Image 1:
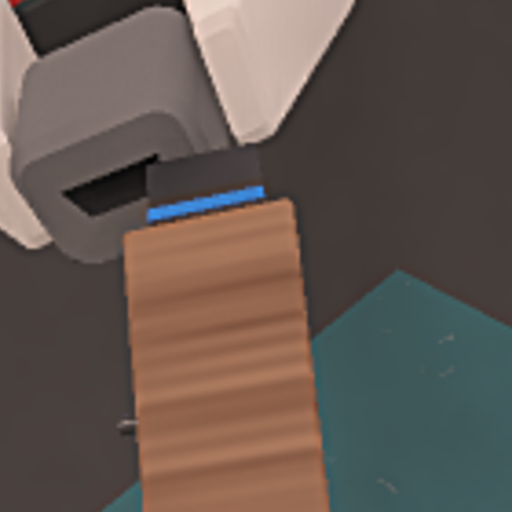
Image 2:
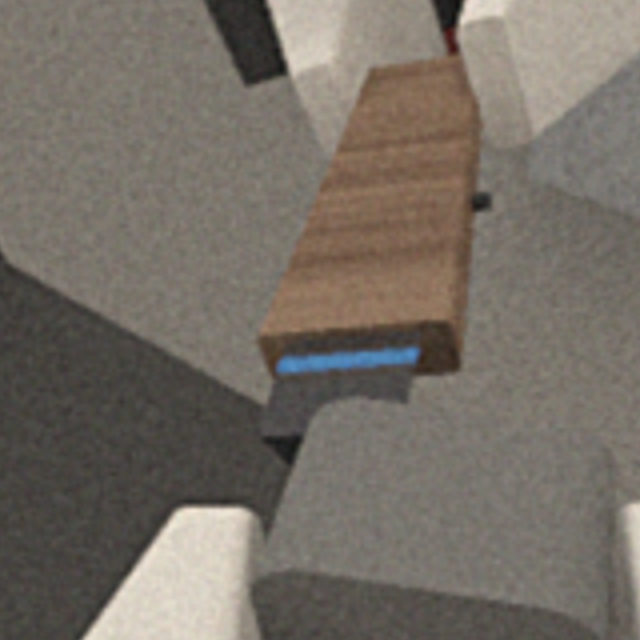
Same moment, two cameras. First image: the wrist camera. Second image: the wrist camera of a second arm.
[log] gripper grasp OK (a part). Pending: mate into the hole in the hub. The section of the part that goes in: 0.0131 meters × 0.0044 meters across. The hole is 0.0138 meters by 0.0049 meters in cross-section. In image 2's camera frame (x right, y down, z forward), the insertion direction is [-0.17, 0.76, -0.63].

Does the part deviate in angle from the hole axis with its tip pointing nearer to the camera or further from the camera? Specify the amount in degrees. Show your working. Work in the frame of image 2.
Tip at (335,449)
50 mm back along its center line: (409,152)
If it were straight, that would be at (435,153)
The difference has a component of 5.2 px further from the camera
At about 7.68 px/mm, that's 5.2 / 7.68 = 0.7 mm
Its rear end leans asin(0.7 / 50) = 1° that way, so its tip points nearer to the camera
Final answer: Nearer, 1 deg
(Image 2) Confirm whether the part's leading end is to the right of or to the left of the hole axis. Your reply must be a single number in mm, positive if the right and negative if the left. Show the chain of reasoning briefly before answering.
Tip at (335,449), hole at (462,477)
Gap along the axis ≈ 1.6 mm
Pushed straight in, it lands at (330,463)
Its miss has a component of 131.0 px to the left
Scale that way ≈ 11.81 px/mm
Offset = 131.0 / 11.81 = 11.1 mm
Final answer: -11.1
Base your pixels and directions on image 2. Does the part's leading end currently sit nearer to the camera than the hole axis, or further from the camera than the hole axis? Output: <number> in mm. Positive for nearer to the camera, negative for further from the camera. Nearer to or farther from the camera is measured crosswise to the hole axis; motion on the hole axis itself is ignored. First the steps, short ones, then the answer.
Image 2: tip at (335,449), hole at (462,477)
Image 1: tip at (204,169), hole at (117,189)
Let g be the gap along the axis, d the offset away from image 2's camera, and s the offset to the right in image 2
s ≈ -11.1 mm
In image 2 it looks 0.0 mm out along the axis: 0.74 g - 0.67 d - 0.06 s = 0.0
In image 1 it looks -3.4 mm out along the axis: 0.61 g + 0.58 d + 0.54 s = -3.4
Solving: g = 1.6 mm, d = 2.8 mm
Final answer: -2.8
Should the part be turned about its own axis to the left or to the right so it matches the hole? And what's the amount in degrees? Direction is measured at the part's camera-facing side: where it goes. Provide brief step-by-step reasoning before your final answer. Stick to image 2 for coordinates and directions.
Across its tip, its midline runs from (270,453) to (402,446)
Matched to the hole, that would run from (267,443) to (403,456)
So it's rolled about 12° to the left
Final answer: Right, 12 deg
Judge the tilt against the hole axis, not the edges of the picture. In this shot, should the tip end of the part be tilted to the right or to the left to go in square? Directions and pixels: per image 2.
It should be tilted to the left.
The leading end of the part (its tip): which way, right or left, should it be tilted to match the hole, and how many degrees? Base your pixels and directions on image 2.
Left, 4°
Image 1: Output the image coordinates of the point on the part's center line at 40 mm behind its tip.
(229,430)
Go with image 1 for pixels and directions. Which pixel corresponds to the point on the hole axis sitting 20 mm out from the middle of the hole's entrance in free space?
(110,306)
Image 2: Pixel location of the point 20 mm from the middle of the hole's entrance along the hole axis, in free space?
(494,327)
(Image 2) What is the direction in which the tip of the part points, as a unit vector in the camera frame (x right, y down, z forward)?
[-0.11, 0.76, -0.64]
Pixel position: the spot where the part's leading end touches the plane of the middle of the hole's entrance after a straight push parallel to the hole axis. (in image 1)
(204,160)
